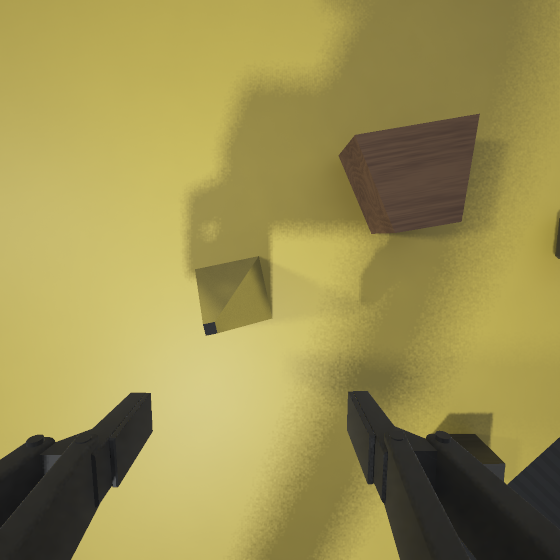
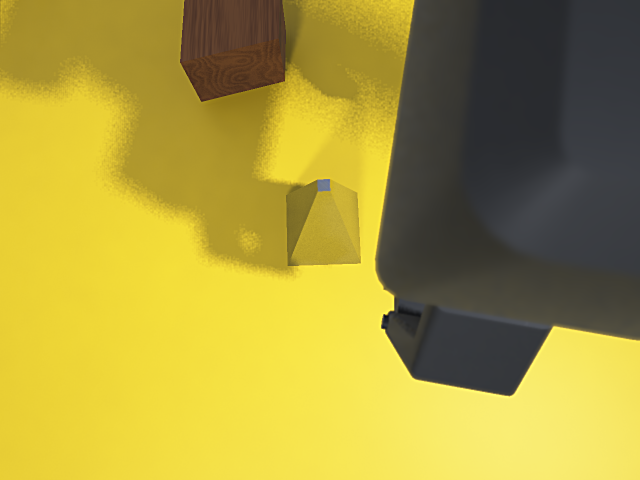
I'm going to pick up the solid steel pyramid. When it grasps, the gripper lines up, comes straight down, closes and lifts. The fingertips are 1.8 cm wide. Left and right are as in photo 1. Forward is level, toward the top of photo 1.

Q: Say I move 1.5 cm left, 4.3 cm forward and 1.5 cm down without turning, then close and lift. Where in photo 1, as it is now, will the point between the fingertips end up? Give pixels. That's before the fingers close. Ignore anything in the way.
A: [219, 307]

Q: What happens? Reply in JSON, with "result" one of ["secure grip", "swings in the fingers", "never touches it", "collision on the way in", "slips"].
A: {"result": "secure grip"}

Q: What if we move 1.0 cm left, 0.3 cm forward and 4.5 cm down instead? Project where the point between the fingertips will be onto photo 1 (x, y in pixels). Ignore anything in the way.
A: [238, 364]

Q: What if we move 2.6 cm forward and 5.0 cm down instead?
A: [256, 323]

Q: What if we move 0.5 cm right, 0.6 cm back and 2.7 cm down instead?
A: [263, 394]
